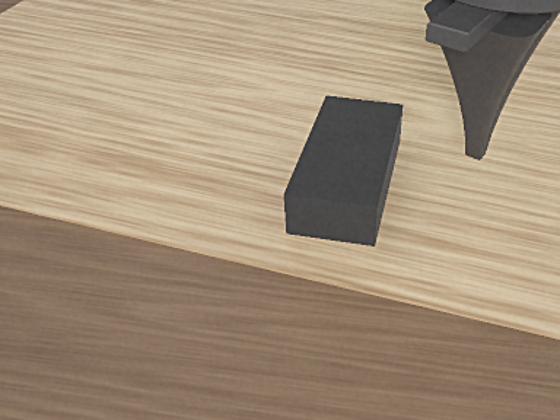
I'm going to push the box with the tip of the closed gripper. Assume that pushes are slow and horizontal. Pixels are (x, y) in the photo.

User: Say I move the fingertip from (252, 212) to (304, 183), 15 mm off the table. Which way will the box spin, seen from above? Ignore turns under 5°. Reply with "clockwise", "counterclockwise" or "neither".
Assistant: counterclockwise
